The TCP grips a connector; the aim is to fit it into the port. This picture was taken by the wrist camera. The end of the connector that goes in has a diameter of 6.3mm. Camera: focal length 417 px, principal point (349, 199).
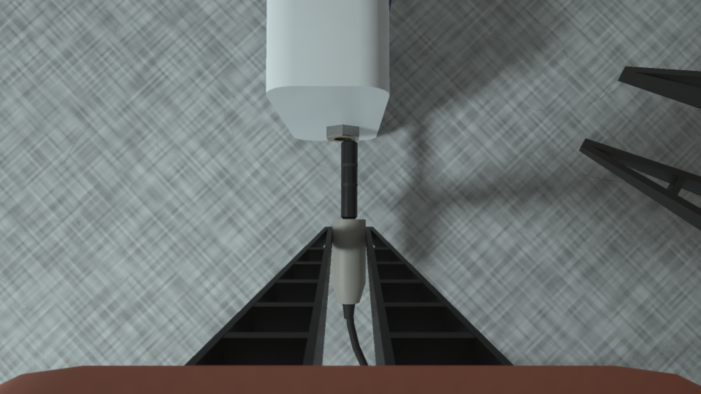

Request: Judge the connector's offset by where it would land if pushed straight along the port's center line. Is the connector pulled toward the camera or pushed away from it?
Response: pulled
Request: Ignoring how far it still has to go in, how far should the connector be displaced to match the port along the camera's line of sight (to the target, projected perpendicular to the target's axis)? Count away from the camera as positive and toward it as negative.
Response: +3.9 mm
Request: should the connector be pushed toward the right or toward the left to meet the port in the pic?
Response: toward the left
